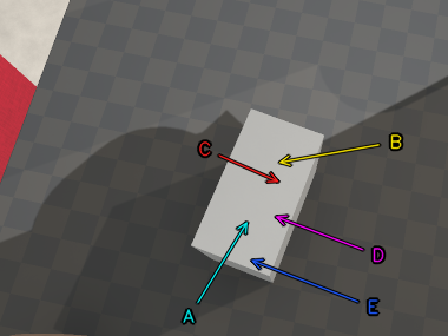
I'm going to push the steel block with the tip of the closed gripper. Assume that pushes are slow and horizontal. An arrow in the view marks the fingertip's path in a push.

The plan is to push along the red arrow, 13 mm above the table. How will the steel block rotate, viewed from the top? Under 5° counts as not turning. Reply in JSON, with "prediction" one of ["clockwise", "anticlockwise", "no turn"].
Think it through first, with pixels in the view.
The push goes from (219, 155) to (277, 181).
In the view, it goes mostly right.
The center of mass is at (262, 203). Projected to the push's height, it's at (264, 209).
The push's line passes above the center of mass.
Pushing right, above the center of mass, turns it clockwise.
Answer: {"prediction": "clockwise"}
